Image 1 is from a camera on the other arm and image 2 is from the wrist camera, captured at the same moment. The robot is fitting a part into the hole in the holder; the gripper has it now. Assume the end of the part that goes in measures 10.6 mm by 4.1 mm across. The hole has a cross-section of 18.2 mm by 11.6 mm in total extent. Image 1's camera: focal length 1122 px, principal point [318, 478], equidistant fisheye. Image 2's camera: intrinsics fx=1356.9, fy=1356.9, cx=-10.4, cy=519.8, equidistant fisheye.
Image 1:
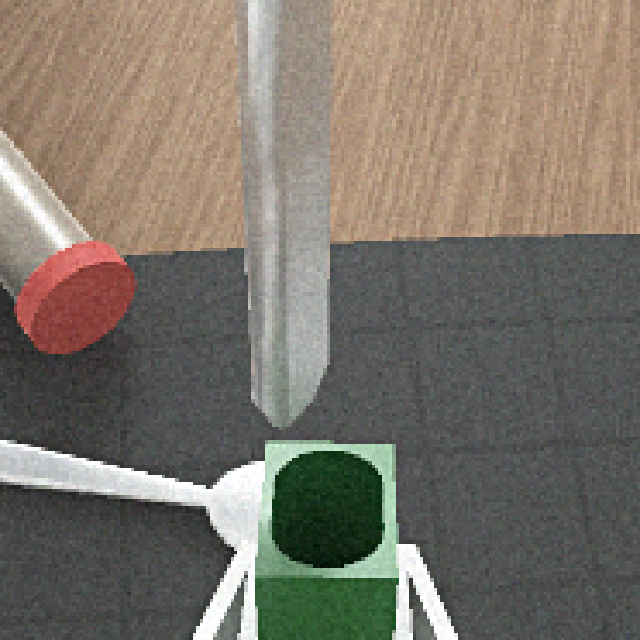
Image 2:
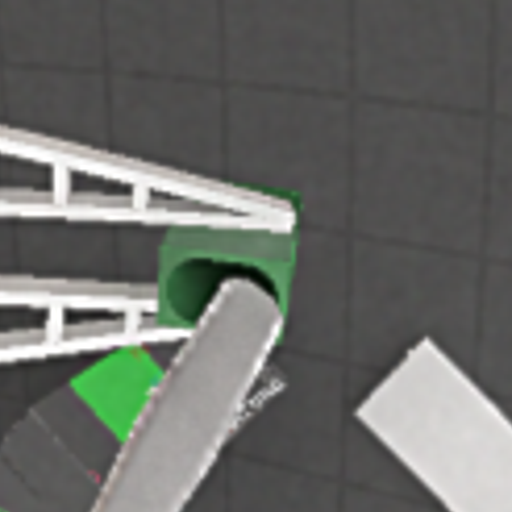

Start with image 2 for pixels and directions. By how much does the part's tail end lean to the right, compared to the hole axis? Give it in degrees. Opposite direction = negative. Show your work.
Leading end at [257, 296]
50 mm back along its center line: [172, 443]
If it were straight, that would be at [221, 450]
The difference has a component of 48.9 px to the left
At about 8.3 px/mm, that's 48.9 / 8.3 = 5.9 mm
Its tail end leans asin(5.9 / 50) = 7° that way, so its leading end points to the right
Answer: -7
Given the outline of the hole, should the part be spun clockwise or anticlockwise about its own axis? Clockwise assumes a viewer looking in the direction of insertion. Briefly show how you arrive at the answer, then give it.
Across its leading end, its midline runs from [240, 283] to [273, 308]
Matched to the hole, that would run from [237, 292] to [277, 299]
So it's rolled about 29° clockwise
Answer: Anticlockwise
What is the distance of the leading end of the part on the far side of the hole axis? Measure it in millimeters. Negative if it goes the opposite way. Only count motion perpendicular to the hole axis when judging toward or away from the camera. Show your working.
Image 2: leading end at [257, 296], hole at [221, 294]
Image 1: leading end at [292, 407], hole at [328, 505]
Let g be the gap along the axis, d the offset away from image 2's camera, and s the offset to the right in image 2
s ≈ 5.4 mm
In image 2 it looks -1.3 mm out along the axis: 0.38 g + 0.92 d - 0.03 s = -1.3
In image 1 it looks 10.0 mm out along the axis: 0.74 g - 0.1 d + 0.66 s = 10.0
Solving: g = 8.1 mm, d = -4.6 mm
Answer: -4.6
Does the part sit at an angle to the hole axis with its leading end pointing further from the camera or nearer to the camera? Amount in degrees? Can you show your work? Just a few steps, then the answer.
If it were straight, the part would be seen about 22° from end-on
It's seen about 24° from end-on
Its tail end leans 24 - 22 = 2° further from the camera, so its leading end points nearer to the camera
Answer: 2 deg nearer
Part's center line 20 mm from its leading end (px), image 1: [289, 250]
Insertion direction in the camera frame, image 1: [0.00, 0.76, 0.65]
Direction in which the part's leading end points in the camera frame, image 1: [0.00, 0.67, 0.74]
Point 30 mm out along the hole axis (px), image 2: [198, 373]
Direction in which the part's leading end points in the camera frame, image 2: [0.37, -0.50, 0.78]
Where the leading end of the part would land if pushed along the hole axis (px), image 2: [261, 277]
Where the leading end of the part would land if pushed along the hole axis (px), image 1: [293, 467]
